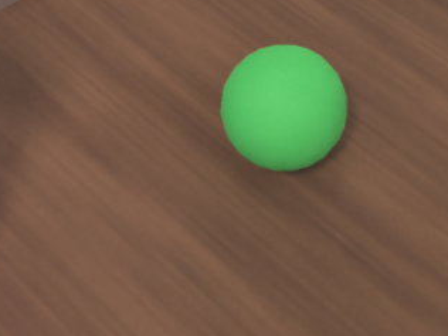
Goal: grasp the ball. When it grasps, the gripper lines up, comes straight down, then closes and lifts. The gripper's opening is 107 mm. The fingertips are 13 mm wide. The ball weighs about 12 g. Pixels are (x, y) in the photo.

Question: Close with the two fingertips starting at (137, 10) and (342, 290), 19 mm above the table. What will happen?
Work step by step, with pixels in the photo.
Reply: Way in: clear.
The fingers overlap it by 10 mm from their tips.
They only catch its edge, so the first finger pushes it aside.
Answer: A finger catches its edge, and pushes it aside.
